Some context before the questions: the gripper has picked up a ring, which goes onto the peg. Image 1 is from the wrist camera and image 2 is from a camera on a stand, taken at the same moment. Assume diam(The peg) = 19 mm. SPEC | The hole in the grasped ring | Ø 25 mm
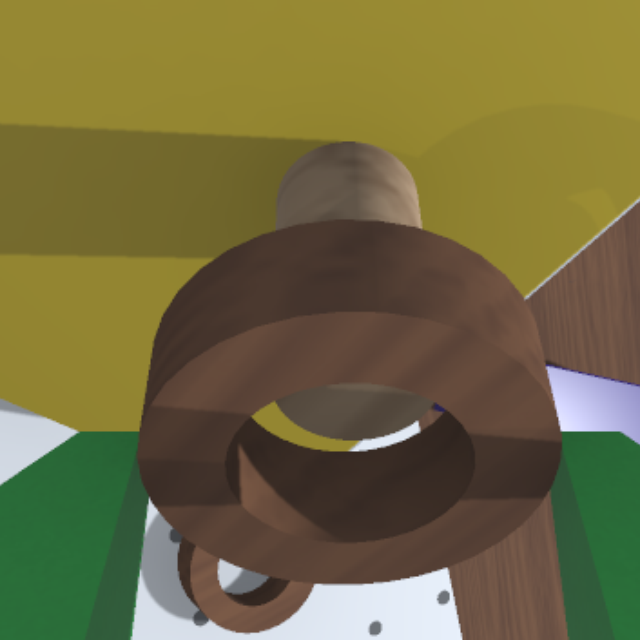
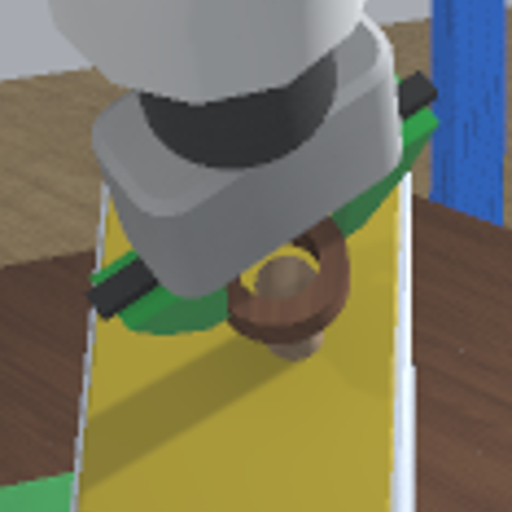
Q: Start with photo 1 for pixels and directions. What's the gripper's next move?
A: It's lined up and straight, so guide it straight on.
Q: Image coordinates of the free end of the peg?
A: (356, 383)
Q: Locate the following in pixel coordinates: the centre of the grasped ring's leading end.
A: (347, 377)
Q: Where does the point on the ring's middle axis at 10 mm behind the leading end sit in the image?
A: (349, 446)
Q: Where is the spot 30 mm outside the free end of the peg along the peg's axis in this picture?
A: (368, 621)
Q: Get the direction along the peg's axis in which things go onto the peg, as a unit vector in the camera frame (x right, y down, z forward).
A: [-0.03, -0.75, 0.67]
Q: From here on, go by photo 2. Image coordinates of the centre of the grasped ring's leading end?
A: (280, 281)
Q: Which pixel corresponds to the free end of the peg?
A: (286, 283)
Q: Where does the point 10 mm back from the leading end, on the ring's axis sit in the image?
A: (278, 266)
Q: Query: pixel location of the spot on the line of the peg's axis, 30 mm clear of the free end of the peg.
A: (277, 234)
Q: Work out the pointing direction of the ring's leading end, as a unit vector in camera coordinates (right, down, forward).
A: [0.17, 0.46, 0.87]
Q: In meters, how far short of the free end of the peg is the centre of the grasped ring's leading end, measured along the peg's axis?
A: 0.0003 m
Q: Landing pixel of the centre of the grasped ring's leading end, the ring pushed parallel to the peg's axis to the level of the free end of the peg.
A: (280, 282)
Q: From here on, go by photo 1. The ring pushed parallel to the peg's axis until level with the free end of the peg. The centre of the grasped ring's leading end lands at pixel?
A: (347, 375)
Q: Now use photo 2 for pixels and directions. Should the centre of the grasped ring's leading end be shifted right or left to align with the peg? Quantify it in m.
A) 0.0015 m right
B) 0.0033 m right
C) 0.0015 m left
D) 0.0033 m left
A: A
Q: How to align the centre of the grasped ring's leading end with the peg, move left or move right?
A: Right
